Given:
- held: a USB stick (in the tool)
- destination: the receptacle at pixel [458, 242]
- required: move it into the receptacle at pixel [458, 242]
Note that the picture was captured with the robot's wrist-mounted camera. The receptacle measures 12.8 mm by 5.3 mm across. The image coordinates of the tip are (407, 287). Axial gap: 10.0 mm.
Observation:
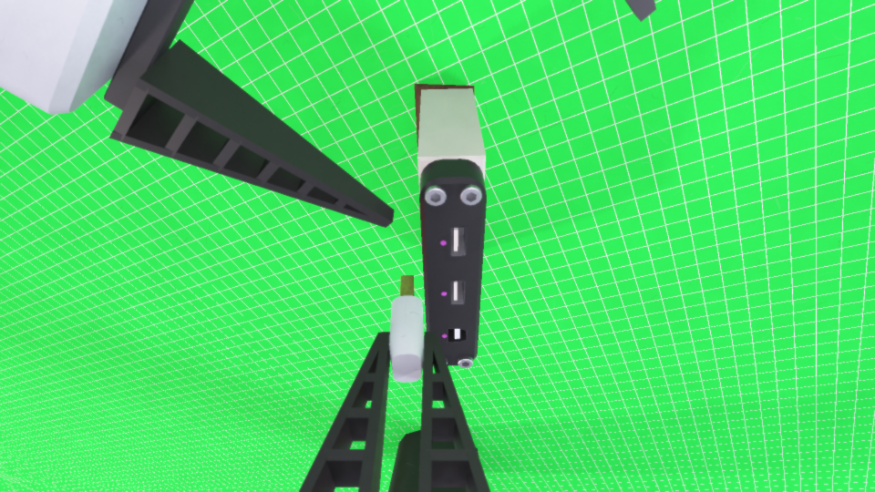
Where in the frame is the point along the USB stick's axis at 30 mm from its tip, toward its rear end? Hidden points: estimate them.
(407, 353)

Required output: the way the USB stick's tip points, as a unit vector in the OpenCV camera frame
[-0.05, -0.59, 0.81]

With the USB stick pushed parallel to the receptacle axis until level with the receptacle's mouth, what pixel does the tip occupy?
(408, 268)

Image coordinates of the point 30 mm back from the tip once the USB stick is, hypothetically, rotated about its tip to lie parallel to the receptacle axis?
(403, 357)

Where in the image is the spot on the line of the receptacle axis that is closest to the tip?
(459, 260)

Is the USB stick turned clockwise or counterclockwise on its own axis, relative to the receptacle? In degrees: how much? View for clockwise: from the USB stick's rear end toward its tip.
clockwise, 1°

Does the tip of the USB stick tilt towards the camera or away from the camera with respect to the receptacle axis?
away

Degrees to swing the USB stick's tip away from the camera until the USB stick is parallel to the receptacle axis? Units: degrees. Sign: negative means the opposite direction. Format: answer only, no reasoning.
-3

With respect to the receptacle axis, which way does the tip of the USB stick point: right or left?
left

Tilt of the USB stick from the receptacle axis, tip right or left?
left

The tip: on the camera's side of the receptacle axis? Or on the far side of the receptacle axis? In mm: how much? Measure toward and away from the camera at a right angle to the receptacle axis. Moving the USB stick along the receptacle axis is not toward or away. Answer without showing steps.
far side, 12.7 mm
